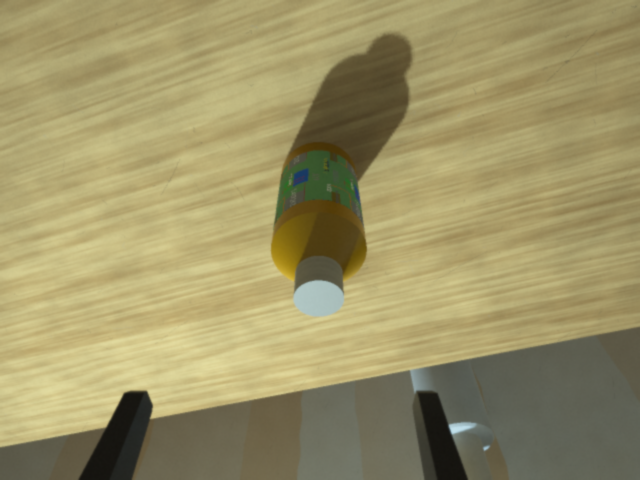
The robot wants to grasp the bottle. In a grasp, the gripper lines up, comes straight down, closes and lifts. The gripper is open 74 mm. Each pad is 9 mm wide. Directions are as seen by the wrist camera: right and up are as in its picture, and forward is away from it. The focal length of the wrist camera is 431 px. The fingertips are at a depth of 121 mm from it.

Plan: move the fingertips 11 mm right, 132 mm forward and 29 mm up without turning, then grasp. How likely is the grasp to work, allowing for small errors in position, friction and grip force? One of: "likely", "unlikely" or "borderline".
likely

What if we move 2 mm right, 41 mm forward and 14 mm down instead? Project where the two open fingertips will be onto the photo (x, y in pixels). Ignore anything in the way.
(197, 395) and (395, 395)

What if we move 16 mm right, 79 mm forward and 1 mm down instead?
(251, 338) and (411, 338)

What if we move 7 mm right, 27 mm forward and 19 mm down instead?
(200, 424) and (416, 424)

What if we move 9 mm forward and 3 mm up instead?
(162, 378) and (407, 378)

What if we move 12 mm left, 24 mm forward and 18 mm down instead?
(141, 423) and (361, 423)

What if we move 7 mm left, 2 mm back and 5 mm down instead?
(122, 417) and (390, 418)

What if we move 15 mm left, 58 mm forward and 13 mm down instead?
(167, 377) and (346, 377)

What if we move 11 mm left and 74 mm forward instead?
(191, 337) and (355, 337)
